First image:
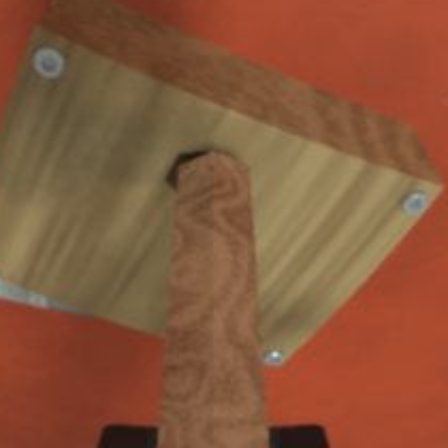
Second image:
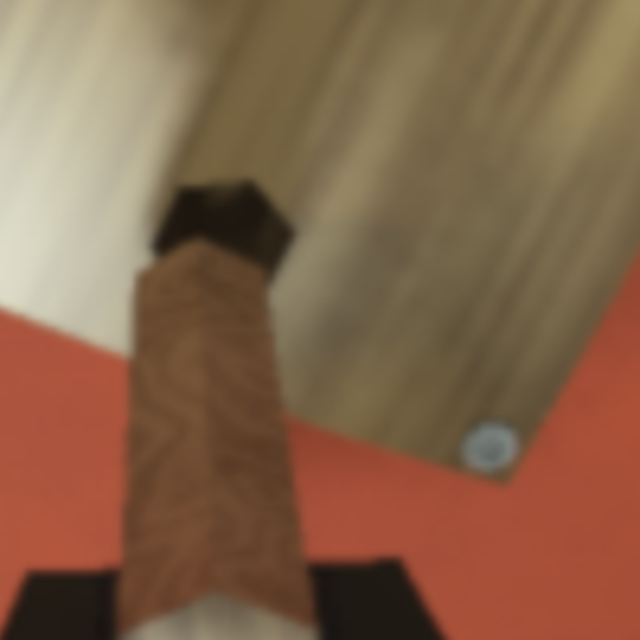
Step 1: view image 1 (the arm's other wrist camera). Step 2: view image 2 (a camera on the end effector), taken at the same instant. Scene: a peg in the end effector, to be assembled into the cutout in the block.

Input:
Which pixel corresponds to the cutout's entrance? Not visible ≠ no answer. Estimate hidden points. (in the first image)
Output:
[201, 177]
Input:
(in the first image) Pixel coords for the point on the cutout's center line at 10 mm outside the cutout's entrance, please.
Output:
[200, 208]
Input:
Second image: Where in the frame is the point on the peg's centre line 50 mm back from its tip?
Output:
[212, 551]
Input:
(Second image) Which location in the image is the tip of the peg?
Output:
[200, 305]
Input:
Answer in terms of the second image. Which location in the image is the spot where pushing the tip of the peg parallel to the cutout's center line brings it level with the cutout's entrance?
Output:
[199, 279]
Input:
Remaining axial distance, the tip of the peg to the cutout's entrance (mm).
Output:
7 mm
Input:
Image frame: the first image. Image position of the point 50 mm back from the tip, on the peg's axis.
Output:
[213, 403]
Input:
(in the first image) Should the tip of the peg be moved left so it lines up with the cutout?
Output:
Yes
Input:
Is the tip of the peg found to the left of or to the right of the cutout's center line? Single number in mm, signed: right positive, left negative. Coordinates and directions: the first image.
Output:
3
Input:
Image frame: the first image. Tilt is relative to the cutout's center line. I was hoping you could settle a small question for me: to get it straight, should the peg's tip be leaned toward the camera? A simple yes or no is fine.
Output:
No
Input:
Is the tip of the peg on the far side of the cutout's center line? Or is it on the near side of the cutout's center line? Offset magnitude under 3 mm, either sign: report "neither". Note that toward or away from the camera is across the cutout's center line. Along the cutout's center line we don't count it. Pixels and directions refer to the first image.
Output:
Near side
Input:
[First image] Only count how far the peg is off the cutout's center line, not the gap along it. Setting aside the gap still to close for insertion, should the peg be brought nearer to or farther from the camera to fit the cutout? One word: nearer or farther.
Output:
farther
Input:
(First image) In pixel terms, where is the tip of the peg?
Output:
[214, 181]
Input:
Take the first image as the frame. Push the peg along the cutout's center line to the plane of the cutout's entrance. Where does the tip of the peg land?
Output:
[214, 161]
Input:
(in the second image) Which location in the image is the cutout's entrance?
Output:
[222, 241]
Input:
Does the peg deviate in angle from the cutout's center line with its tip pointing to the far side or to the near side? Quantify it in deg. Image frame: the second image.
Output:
Far side, 2.1°
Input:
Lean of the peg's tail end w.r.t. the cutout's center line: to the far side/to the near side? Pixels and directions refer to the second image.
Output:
Near side
